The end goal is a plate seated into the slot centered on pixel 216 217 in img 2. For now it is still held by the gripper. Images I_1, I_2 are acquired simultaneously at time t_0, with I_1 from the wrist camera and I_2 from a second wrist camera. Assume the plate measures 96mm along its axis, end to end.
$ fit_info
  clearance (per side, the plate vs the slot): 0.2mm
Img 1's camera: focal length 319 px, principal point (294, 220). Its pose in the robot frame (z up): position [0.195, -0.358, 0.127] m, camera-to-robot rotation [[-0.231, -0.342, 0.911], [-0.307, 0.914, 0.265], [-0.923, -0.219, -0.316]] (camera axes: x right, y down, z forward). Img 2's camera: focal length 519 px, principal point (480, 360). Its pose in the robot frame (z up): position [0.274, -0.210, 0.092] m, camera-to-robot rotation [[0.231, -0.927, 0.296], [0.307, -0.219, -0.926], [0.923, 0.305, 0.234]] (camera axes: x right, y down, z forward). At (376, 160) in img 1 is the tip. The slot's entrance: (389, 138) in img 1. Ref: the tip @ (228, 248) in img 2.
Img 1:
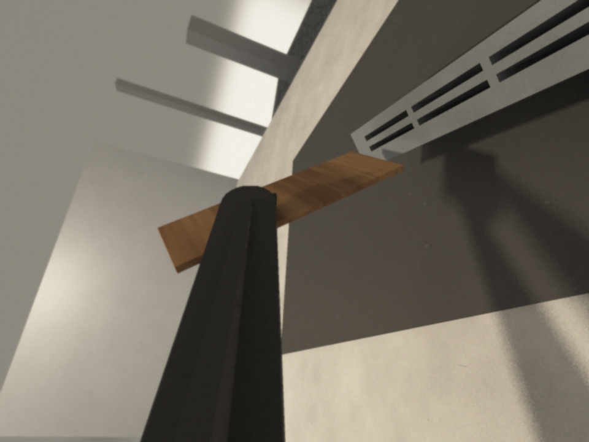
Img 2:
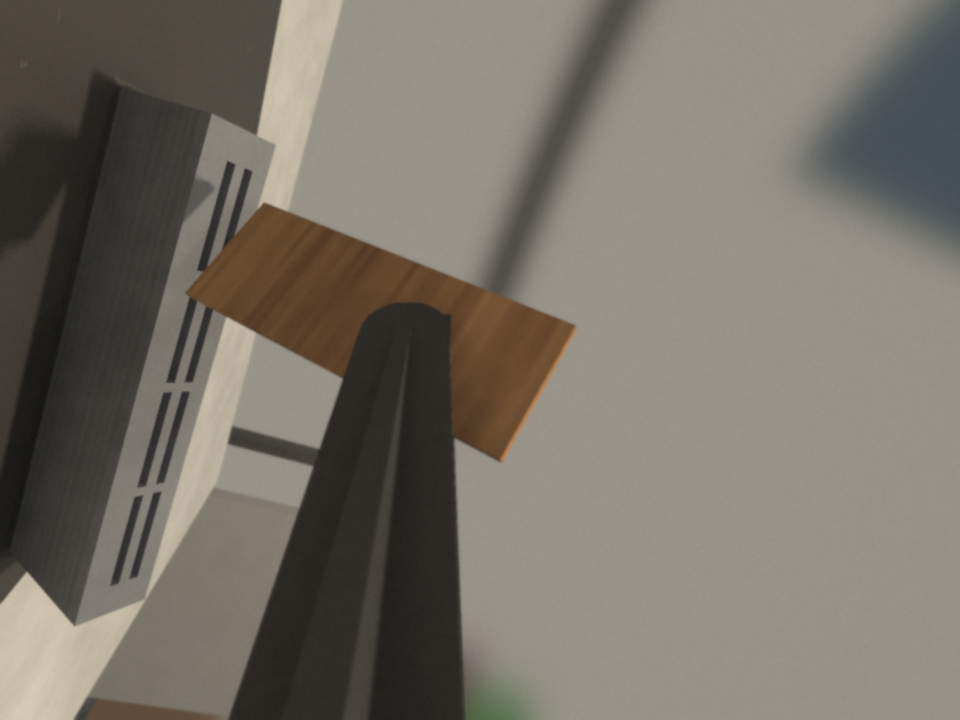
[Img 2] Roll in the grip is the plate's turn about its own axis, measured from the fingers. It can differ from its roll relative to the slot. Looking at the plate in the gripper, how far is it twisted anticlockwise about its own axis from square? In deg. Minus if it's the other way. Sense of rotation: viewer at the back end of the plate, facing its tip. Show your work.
Across its tip, its midline runs from (187, 295) to (265, 205)
Square in the fingers, that would run from (175, 280) to (274, 221)
So it's rolled about 20° anticlockwise
Answer: 20
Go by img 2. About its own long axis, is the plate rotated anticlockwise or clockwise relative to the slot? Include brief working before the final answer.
Across its tip, its midline runs from (187, 295) to (265, 205)
Matched to the slot, that would run from (211, 305) to (245, 189)
So it's rolled about 28° clockwise
Answer: clockwise
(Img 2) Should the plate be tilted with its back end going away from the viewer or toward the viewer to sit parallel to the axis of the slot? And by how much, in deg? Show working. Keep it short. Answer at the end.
If it were straight, the plate would be seen about 38° from end-on
It's seen about 41° from end-on
Its back end leans 41 - 38 = 3° away from the viewer, so its tip points toward the viewer
Answer: toward, 3°
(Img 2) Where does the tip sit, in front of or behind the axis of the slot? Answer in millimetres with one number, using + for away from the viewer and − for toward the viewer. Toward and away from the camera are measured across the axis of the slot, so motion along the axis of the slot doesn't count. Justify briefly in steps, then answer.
Img 2: tip at (228, 248), slot at (216, 217)
Img 1: tip at (376, 160), slot at (389, 138)
Let g be the gap along the axis, d the offset away from img 2's camera, and s the offset downward in img 2
s ≈ 6.7 mm
In img 2 it looks 5.3 mm out along the axis: 0.58 g + 0.81 d - 0.03 s = 5.3
In img 1 it looks 8.9 mm out along the axis: 0.75 g - 0.06 d - 0.66 s = 8.9
Solving: g = 17.3 mm, d = -5.6 mm
Answer: -5.6
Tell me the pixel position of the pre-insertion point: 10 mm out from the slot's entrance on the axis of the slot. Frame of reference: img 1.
(374, 145)
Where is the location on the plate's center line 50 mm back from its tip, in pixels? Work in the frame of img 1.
(281, 199)
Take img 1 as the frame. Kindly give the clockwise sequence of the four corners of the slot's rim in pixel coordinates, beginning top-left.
(369, 146), (411, 122), (414, 128), (371, 151)
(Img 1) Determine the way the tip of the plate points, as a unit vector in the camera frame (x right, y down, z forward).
[0.85, -0.39, 0.37]
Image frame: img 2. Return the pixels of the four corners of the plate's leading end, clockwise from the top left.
(263, 201), (268, 208), (190, 297), (184, 292)
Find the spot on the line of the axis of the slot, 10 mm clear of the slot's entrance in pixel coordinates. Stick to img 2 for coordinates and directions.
(237, 226)
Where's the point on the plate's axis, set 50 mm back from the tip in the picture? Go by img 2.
(367, 312)
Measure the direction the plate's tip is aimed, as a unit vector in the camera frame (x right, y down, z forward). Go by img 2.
[-0.85, -0.39, 0.37]
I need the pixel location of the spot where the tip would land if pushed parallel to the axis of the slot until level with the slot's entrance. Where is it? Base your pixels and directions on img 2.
(190, 231)
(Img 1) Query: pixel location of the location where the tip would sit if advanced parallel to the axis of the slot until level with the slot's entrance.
(403, 146)
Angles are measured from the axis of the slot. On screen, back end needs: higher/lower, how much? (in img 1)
Lower, 3°
